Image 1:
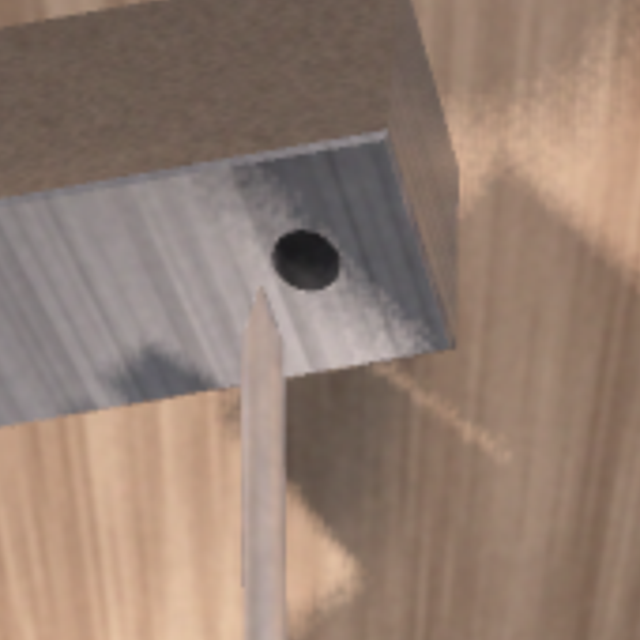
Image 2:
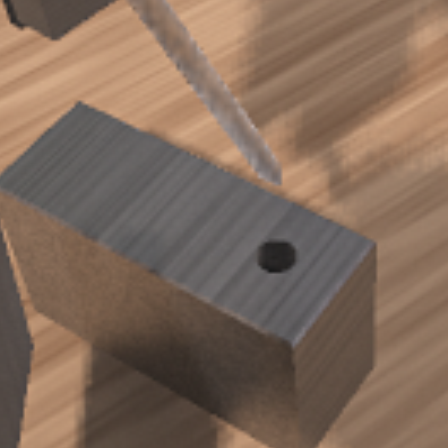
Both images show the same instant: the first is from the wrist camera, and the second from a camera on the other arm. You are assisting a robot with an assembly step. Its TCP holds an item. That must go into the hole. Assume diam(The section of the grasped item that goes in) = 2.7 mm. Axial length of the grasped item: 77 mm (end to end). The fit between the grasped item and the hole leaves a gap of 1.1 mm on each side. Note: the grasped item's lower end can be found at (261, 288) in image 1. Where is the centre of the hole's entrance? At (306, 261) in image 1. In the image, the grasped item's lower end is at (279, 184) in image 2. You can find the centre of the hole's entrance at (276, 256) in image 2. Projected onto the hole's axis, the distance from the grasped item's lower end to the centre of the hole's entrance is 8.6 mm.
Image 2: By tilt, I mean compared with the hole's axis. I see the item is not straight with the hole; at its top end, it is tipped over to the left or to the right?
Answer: It is tipped to the left.
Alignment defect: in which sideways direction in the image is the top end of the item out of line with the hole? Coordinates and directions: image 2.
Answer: Left
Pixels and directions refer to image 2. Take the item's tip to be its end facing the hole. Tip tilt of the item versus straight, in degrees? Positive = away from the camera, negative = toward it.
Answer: +15°
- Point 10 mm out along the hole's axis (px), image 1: (297, 340)
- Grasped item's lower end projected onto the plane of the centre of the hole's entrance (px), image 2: (283, 231)
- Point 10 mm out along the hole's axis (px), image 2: (271, 201)
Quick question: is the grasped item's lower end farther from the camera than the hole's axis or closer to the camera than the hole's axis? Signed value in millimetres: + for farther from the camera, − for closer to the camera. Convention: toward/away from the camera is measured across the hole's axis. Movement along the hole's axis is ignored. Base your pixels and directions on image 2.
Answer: +3.6
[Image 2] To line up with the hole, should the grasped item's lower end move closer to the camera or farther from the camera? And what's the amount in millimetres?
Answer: 3.6 mm closer
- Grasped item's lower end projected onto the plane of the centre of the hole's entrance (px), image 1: (271, 220)
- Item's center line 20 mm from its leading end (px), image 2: (220, 101)
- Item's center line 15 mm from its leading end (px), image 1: (263, 483)
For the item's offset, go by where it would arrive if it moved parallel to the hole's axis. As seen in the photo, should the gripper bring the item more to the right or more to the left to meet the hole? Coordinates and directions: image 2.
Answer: It should bring it more to the left.
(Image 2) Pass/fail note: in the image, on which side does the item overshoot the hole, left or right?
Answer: Right
